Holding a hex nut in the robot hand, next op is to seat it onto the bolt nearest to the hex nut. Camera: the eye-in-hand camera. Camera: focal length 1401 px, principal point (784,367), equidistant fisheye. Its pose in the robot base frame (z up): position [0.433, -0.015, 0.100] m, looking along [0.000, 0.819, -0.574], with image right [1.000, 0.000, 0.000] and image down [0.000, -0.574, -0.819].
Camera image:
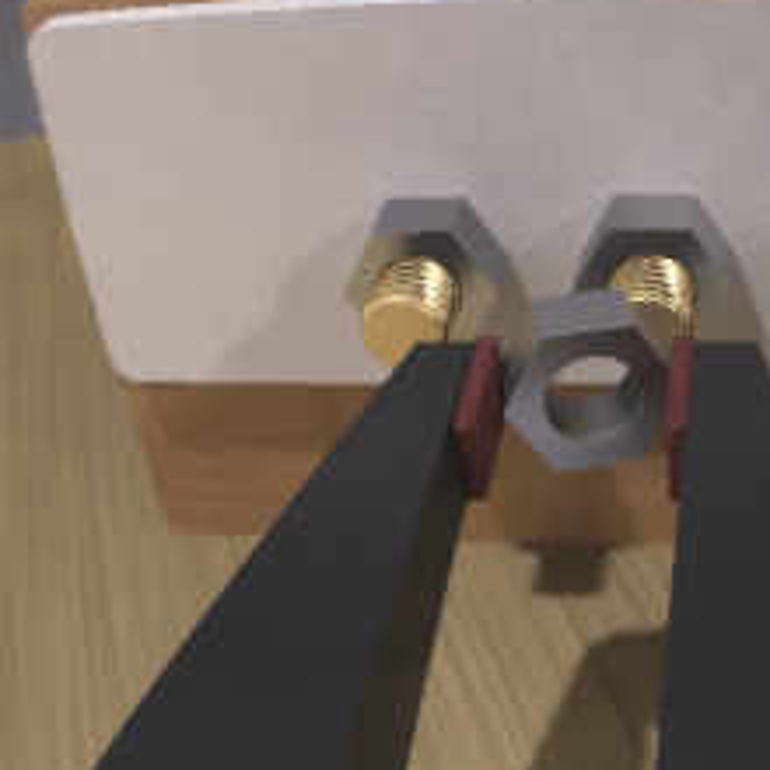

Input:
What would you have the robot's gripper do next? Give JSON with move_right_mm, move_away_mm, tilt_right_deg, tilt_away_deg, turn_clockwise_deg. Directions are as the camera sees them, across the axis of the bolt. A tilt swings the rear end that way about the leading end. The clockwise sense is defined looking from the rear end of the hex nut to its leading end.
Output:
{"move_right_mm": 6.2, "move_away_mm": -1.6, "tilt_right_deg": -14, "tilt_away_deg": 6, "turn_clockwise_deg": 0}

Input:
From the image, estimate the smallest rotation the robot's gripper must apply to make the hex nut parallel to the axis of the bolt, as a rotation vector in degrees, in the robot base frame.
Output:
[3, 0, -15]

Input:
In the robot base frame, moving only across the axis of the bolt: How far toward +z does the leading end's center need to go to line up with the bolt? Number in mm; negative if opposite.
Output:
+0.2

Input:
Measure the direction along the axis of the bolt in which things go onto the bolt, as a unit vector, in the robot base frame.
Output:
[0.00, 1.00, 0.00]

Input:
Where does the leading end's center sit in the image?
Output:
(583,358)

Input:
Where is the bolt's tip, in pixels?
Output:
(645,335)

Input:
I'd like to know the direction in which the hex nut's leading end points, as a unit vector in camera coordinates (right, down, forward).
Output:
[-0.25, -0.51, 0.82]

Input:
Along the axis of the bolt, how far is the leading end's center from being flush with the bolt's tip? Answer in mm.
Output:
4.0 mm

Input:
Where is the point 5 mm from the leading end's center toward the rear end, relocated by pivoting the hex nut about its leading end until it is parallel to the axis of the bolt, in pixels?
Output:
(577,386)

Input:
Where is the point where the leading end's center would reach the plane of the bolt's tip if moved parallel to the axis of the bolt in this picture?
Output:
(587,337)
